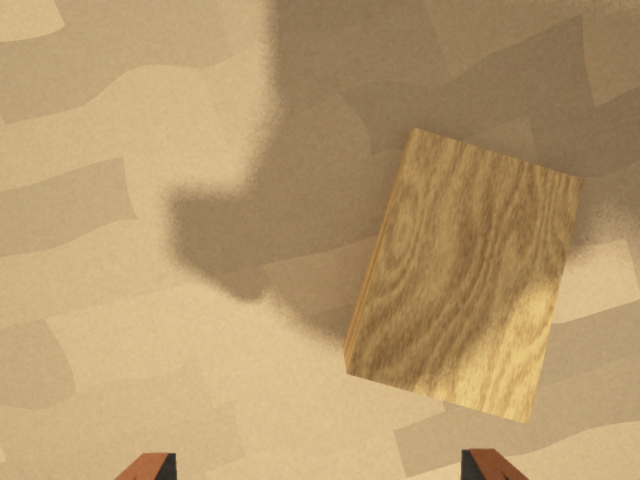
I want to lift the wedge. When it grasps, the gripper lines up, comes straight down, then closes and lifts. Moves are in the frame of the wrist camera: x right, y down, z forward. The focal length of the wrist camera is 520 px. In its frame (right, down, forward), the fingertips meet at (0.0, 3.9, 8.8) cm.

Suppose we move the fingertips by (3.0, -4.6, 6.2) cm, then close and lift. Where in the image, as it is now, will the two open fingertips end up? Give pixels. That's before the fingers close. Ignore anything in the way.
(341, 218) and (507, 217)

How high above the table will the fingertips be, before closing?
0.9 cm

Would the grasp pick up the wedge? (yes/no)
no
